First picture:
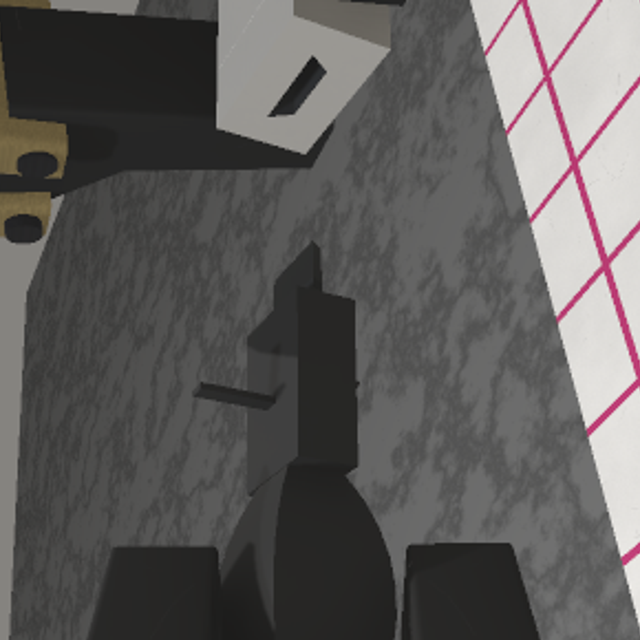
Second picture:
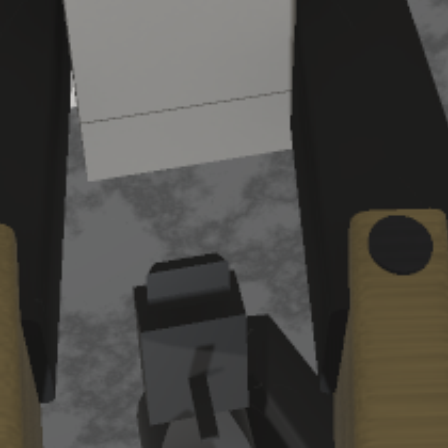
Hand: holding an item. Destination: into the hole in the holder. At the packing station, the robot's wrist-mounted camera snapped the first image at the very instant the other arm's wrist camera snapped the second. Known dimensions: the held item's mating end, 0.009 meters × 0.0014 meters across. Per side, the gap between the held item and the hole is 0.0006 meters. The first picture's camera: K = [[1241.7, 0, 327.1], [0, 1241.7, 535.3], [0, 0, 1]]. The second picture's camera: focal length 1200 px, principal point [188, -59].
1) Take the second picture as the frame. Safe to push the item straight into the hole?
Yes. It's lined up and straight, so slide it straight in.
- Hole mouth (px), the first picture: [299, 90]
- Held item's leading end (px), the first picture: [299, 262]
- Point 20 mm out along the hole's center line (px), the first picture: [301, 259]
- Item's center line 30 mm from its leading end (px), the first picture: [301, 548]
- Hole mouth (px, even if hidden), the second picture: [181, 124]
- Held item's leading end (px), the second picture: [186, 262]
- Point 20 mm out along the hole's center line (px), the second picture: [190, 261]
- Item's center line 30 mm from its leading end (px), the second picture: [196, 425]
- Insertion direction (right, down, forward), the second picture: [-0.04, -0.81, -0.58]
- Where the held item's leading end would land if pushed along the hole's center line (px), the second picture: [177, 125]
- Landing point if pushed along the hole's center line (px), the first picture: [297, 93]
